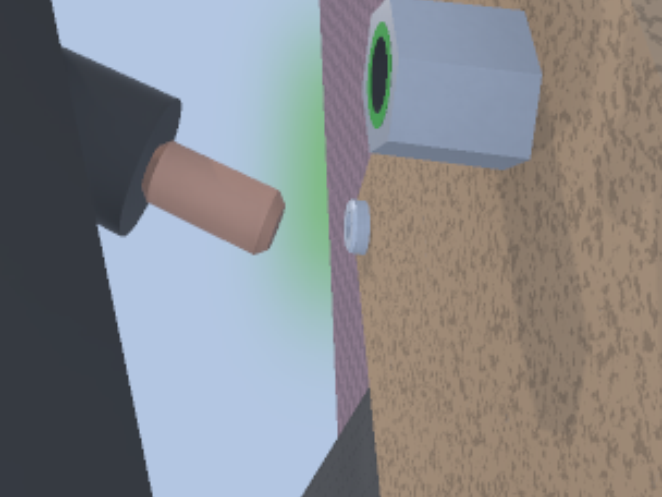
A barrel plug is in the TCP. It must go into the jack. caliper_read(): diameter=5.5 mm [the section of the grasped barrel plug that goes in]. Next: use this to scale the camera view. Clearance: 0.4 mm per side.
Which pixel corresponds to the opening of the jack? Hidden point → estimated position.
(379, 74)
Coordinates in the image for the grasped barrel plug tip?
(276, 227)
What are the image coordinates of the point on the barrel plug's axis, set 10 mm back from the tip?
(162, 172)
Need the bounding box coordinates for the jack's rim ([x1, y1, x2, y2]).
[371, 36, 388, 113]
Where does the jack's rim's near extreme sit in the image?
(387, 73)
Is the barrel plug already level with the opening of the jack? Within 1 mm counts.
No
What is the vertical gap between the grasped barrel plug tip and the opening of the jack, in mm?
7.4
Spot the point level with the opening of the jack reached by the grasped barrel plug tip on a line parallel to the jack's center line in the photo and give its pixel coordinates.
(371, 240)
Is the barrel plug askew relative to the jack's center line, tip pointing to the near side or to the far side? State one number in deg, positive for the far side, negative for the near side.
-14
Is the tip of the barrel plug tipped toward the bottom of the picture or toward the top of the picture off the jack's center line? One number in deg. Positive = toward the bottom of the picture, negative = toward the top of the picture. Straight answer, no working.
17
